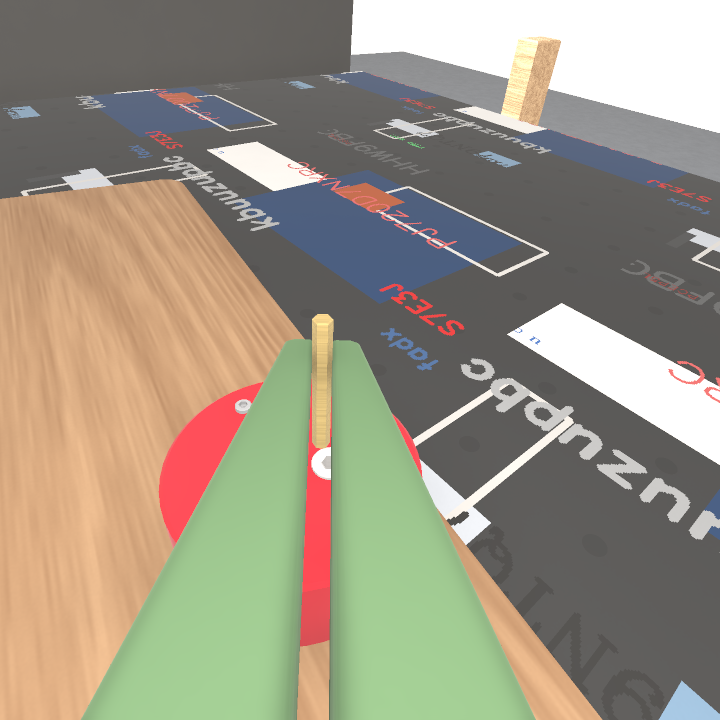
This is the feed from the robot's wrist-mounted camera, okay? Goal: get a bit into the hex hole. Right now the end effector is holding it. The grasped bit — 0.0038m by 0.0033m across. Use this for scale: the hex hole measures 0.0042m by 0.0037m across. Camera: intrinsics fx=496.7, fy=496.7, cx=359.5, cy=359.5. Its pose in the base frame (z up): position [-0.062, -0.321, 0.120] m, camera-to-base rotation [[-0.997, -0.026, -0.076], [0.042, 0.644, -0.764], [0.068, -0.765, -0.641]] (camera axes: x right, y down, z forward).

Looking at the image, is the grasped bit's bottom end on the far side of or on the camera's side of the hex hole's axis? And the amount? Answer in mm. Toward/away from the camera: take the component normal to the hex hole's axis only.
2 mm to the camera's side

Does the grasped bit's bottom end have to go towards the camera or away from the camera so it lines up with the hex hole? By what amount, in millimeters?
2 mm away

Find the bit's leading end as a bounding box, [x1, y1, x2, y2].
[312, 437, 329, 448]

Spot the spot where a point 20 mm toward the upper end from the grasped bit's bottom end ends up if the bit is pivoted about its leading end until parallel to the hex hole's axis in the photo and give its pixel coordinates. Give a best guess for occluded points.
[322, 374]

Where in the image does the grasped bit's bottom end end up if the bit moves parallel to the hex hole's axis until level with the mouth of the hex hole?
[320, 468]

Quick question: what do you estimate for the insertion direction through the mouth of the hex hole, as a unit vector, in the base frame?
[0.00, 0.00, -1.00]

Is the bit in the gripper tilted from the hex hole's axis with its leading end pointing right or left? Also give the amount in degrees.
1 deg right

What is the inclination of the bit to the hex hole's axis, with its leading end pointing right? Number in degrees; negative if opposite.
1

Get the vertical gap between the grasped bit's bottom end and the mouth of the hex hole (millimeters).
9

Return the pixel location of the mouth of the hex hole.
[330, 461]

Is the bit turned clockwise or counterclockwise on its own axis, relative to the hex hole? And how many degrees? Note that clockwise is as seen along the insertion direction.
0 deg

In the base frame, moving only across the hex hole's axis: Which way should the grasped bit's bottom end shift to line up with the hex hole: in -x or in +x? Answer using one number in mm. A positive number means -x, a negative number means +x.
2

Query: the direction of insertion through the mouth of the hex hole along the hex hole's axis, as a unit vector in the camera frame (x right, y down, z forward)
[-0.07, 0.76, 0.64]

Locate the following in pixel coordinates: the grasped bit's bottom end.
[321, 443]

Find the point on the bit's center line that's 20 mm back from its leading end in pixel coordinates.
[322, 373]
